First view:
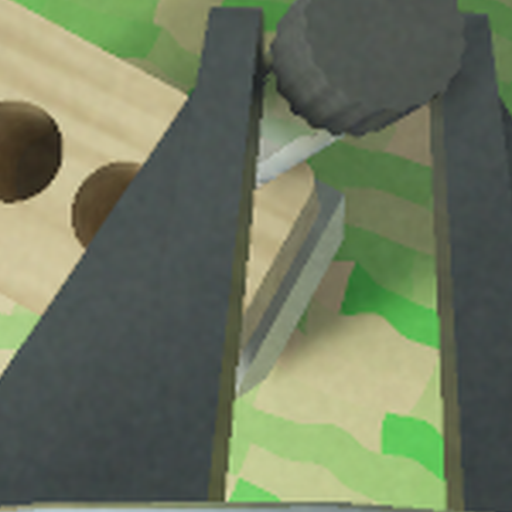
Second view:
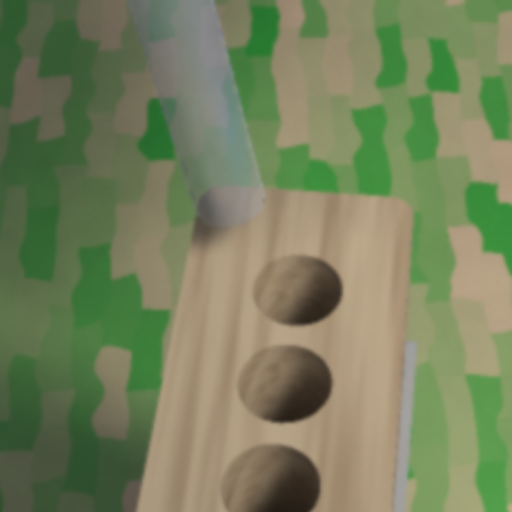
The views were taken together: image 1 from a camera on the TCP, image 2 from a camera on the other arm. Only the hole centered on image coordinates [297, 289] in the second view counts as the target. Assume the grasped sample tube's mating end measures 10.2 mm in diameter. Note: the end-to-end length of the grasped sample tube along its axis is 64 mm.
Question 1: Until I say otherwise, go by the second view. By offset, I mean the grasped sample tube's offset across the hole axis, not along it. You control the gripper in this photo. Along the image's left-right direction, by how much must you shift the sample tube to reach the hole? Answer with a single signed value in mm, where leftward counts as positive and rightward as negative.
-8.0 mm
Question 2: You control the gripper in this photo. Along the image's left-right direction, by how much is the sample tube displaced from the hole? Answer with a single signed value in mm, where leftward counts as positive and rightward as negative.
+8.0 mm
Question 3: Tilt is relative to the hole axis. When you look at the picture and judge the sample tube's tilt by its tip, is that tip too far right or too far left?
The tip is too far right.
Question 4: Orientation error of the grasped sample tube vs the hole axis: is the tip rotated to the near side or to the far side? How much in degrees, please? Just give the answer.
near side, 16°
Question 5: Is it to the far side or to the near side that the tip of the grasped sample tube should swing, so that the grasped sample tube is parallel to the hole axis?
far side
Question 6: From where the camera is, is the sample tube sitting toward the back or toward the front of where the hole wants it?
back
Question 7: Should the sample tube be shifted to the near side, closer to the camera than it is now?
Yes
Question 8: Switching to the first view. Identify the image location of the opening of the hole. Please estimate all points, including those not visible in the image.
(123, 213)
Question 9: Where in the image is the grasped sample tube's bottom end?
(212, 168)
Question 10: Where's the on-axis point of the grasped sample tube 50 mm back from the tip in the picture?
(330, 73)
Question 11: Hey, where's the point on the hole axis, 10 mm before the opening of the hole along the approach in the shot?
(109, 206)
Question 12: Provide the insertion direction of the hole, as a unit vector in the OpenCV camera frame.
[0.03, 0.18, 0.98]
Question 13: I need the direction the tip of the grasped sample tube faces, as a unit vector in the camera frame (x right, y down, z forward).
[-0.27, 0.21, 0.94]
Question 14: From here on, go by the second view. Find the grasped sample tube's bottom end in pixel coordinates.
(232, 209)
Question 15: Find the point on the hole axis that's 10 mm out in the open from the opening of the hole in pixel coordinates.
(293, 242)
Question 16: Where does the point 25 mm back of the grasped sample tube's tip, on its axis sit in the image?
(181, 37)
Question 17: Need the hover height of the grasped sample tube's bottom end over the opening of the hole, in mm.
7.1 mm
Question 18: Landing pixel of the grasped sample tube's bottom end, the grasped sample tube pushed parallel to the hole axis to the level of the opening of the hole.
(237, 243)
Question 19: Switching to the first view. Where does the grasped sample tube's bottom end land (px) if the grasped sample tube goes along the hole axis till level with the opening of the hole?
(217, 174)
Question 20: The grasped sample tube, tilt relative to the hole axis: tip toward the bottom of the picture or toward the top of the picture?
down
